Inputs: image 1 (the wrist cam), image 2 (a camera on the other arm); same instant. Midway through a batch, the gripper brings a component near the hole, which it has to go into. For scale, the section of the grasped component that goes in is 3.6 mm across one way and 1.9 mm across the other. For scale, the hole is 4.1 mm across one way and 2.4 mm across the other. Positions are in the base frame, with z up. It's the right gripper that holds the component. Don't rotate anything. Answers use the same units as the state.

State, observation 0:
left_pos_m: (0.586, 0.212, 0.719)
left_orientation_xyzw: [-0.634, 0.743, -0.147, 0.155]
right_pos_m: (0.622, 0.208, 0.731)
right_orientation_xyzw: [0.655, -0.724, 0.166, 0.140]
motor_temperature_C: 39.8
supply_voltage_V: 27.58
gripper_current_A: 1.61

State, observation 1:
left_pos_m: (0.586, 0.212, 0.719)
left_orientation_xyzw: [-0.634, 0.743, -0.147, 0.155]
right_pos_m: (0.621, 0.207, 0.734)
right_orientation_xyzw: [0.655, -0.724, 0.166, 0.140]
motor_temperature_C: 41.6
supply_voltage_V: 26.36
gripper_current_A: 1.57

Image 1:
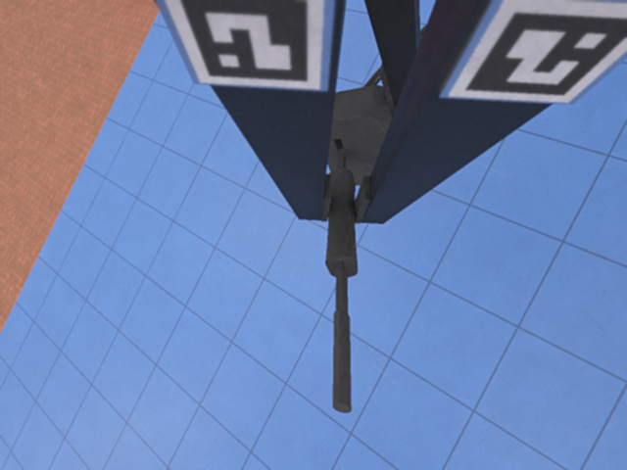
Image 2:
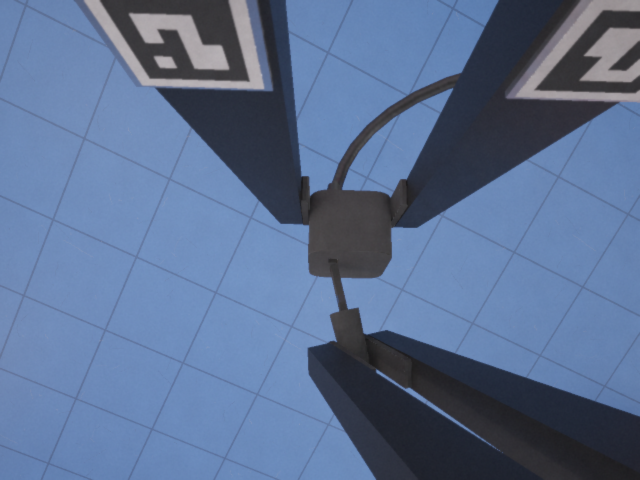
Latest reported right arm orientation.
[0.655, -0.724, 0.166, 0.140]
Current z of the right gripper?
0.734 m
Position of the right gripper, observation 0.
(0.622, 0.208, 0.731)
